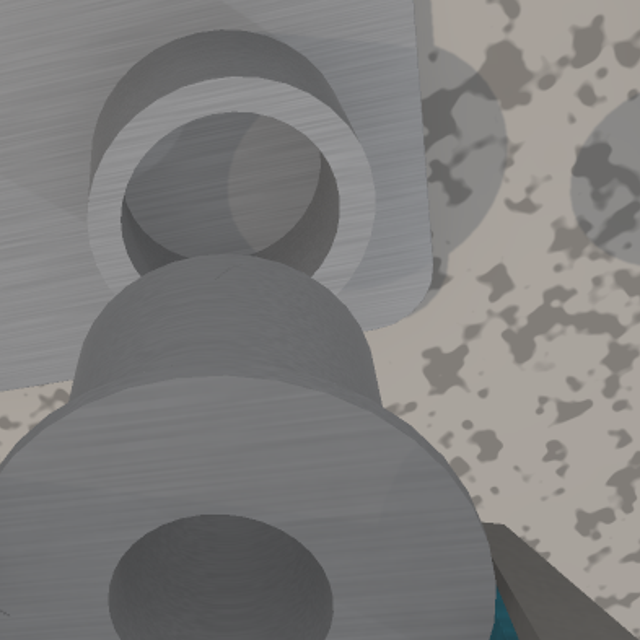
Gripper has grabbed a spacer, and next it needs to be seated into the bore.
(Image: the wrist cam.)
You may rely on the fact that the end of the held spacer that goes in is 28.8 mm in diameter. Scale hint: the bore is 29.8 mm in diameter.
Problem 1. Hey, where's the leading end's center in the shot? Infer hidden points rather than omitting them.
(222, 391)
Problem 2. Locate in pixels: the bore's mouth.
(229, 217)
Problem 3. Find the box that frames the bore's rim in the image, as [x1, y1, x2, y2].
[121, 112, 339, 314]
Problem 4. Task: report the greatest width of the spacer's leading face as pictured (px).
299 px
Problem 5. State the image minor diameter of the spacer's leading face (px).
258 px
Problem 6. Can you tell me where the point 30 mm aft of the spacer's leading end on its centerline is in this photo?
(219, 575)
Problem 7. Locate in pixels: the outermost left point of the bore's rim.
(122, 238)
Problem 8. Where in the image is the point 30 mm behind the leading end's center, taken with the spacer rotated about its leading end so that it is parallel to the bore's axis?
(249, 582)
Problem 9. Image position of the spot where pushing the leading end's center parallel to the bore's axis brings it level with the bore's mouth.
(193, 187)
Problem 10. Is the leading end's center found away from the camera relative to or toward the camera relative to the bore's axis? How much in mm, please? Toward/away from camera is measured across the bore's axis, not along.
Toward, 5.4 mm
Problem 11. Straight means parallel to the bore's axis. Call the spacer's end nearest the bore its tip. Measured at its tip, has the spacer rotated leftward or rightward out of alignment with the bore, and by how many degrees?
Rightward, 4°
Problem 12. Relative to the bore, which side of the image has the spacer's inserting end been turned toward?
Right
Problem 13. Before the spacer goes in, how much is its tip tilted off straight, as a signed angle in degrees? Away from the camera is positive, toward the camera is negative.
+2°
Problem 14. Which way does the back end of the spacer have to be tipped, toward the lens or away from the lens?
Away from the lens
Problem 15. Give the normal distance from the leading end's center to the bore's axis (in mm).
6.8 mm
